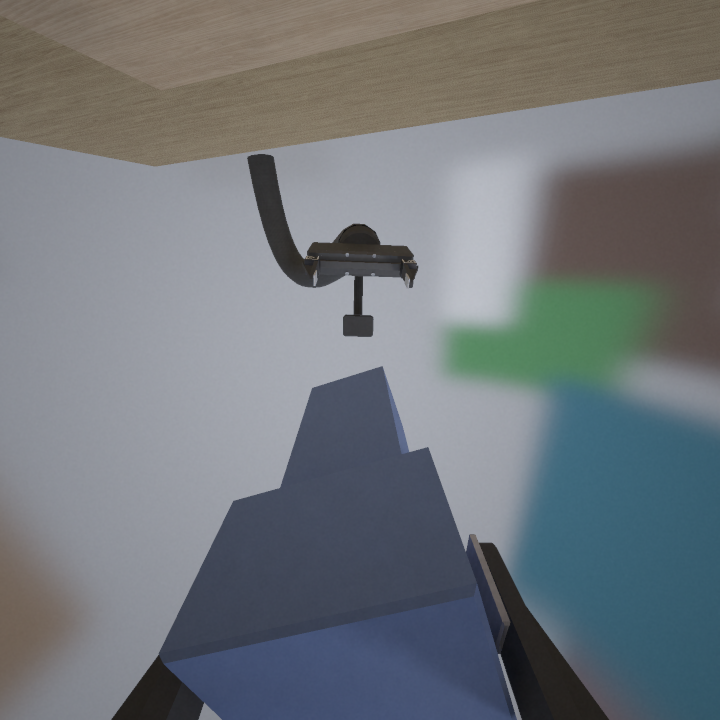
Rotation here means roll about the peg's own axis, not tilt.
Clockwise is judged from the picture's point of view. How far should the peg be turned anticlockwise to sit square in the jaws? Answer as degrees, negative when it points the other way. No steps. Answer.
-19
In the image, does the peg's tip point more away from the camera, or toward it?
Away
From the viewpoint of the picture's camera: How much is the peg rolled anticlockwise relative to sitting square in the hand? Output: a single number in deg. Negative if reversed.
19
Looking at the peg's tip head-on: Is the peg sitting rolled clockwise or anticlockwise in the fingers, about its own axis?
Clockwise
